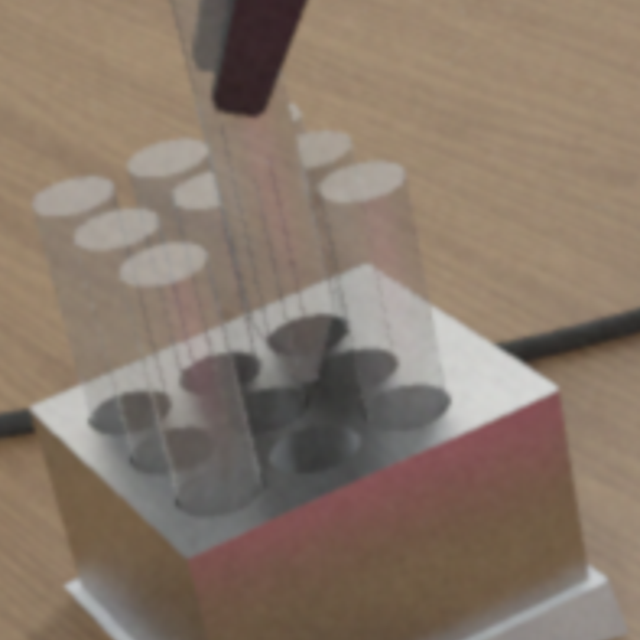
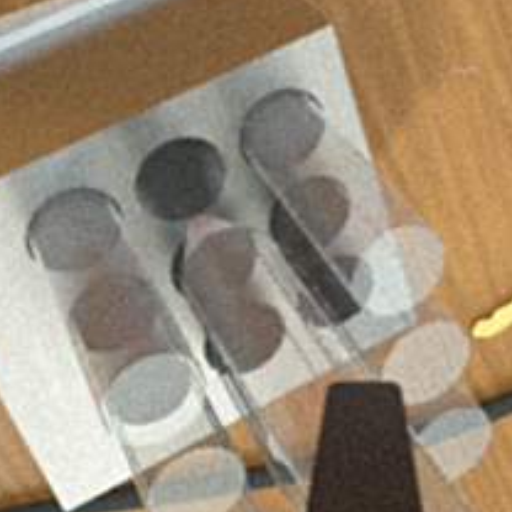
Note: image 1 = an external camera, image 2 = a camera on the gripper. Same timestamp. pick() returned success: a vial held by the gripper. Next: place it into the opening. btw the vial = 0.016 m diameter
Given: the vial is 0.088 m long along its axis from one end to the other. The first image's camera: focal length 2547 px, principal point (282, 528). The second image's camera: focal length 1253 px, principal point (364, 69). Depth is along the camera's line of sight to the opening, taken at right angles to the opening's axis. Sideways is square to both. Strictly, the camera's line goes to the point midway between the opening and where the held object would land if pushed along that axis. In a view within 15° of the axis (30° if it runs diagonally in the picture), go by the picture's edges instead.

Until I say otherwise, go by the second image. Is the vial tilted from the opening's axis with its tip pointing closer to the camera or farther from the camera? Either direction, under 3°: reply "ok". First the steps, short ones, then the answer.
Tip at (199, 225)
50 mm back along its center line: (319, 403)
If it were straight, that would be at (315, 409)
The difference has a component of 1.8 px closer to the camera
At about 5.06 px/mm, that's 1.8 / 5.06 = 0.4 mm
Its back end leans asin(0.4 / 50) = 0° that way
So: ok
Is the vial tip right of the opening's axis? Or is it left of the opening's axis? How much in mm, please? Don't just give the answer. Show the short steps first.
Tip at (199, 225), opening at (180, 179)
Gap along the axis ≈ 15.2 mm
Pushed straight in, it lands at (172, 182)
Its miss has a component of 8.8 px left
Scale that way ≈ 5.61 px/mm
Offset = 8.8 / 5.61 = 1.6 mm
So: 1.6 mm left
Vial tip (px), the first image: (307, 377)
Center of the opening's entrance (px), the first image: (314, 448)
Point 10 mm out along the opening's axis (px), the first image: (304, 403)
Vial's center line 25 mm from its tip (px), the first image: (279, 260)
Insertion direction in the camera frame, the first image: [0.20, 0.83, 0.52]
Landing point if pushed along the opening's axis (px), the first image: (322, 445)
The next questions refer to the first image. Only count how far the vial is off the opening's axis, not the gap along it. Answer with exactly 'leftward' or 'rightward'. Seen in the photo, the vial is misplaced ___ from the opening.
rightward
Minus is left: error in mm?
1.6 mm
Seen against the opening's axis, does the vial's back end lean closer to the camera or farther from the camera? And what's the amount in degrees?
1° closer
